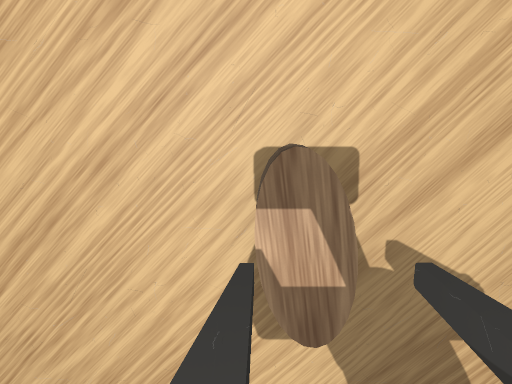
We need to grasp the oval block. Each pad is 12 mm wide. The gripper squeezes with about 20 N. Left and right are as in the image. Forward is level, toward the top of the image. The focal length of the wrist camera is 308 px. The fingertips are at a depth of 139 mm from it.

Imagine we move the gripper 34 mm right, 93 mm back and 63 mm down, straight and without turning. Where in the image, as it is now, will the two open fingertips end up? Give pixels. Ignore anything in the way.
(304, 353) and (406, 354)

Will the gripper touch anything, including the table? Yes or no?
Yes
